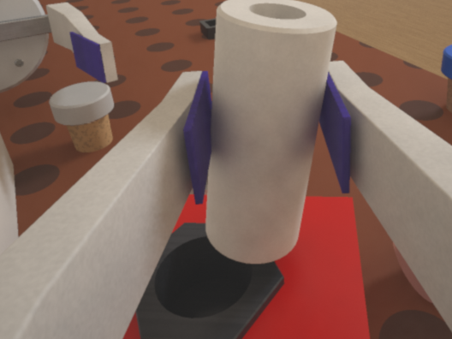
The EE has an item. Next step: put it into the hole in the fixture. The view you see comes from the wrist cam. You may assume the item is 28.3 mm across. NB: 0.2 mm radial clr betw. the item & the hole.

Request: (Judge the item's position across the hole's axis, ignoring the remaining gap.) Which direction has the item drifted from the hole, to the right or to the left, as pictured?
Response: It has drifted to the right.

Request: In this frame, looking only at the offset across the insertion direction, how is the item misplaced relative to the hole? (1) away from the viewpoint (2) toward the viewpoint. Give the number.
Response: 1

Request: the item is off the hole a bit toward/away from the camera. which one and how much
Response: away, 6.6 mm

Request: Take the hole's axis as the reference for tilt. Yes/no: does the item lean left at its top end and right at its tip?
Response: no

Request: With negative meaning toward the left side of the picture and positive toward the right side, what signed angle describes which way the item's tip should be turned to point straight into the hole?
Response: +9.4°

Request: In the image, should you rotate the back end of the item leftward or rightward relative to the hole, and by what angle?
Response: Leftward, 9.4°
